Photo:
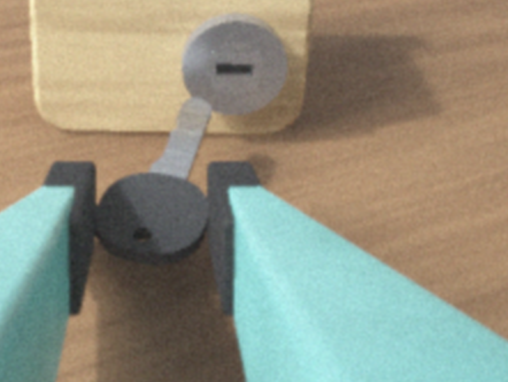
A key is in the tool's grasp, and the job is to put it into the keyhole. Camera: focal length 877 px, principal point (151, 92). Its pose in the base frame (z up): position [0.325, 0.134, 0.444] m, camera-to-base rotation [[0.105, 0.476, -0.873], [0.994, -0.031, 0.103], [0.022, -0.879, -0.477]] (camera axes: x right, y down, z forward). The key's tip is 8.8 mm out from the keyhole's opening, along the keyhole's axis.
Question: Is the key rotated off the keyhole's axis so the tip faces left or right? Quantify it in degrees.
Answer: 17° right

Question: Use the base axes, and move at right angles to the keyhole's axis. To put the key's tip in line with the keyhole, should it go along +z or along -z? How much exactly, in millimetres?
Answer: 5 mm +z

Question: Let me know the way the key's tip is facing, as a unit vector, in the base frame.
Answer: [-0.92, 0.37, 0.15]

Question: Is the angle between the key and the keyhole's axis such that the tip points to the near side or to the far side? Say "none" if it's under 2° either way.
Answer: near side

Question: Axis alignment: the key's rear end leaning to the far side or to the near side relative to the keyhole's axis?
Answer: far side

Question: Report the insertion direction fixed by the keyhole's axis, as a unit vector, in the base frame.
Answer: [-0.99, 0.11, 0.00]

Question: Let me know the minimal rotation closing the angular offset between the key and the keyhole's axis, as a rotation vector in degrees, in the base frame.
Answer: [-1, -9, 16]

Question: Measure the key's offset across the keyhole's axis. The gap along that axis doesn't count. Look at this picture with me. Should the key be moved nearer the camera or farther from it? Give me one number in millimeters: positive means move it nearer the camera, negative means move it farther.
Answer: +3 mm

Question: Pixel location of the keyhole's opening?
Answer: (234, 69)

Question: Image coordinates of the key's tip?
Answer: (197, 101)

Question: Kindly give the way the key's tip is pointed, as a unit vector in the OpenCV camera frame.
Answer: [0.27, -0.58, 0.76]

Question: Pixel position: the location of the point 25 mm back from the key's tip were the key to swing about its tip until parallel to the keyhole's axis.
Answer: (202, 156)

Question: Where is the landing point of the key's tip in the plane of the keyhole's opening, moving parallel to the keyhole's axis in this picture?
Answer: (195, 84)

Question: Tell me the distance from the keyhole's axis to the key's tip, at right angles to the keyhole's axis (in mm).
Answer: 11
